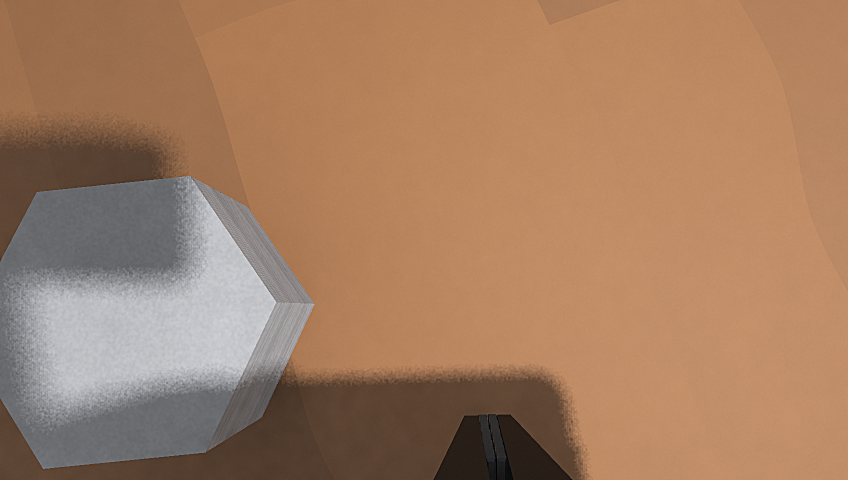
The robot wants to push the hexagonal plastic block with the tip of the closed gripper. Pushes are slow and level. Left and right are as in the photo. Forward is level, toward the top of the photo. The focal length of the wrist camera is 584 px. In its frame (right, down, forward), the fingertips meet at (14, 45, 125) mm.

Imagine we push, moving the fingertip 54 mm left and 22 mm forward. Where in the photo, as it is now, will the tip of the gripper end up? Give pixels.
(240, 343)

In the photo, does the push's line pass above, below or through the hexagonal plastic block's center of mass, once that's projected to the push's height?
Through it

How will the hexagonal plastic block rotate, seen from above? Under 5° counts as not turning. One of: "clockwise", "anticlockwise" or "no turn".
no turn

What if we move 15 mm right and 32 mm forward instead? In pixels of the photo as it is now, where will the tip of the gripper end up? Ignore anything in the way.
(553, 300)
